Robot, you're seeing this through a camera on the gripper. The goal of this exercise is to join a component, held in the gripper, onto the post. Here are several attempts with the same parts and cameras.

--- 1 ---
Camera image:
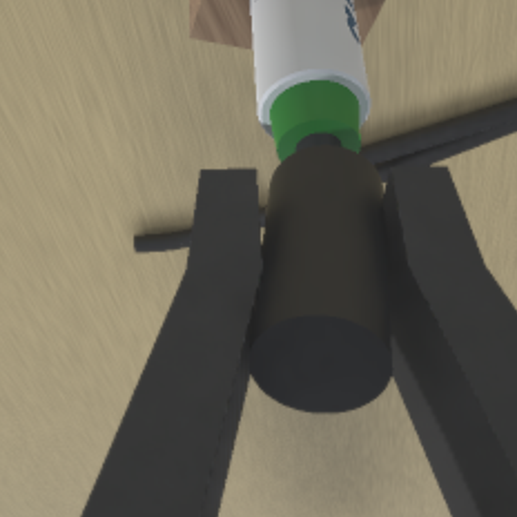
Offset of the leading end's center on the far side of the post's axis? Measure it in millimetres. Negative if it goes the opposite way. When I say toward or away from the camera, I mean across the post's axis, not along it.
-2.0
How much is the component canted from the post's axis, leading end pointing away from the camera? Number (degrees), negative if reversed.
16
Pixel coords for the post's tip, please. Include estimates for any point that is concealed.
(321, 173)

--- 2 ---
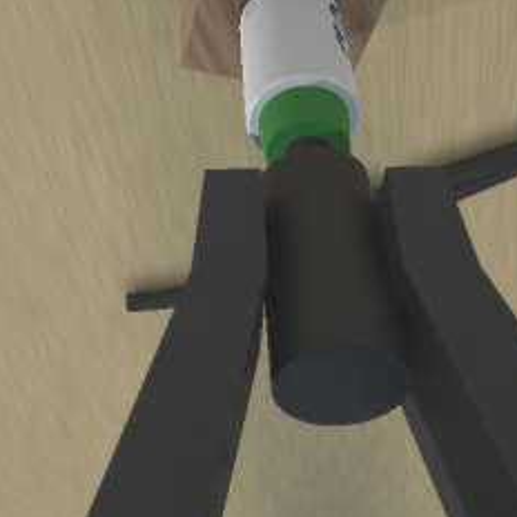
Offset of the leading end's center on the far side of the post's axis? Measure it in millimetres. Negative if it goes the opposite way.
0.0
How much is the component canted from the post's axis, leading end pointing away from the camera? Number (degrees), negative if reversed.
0
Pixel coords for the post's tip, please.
(311, 176)
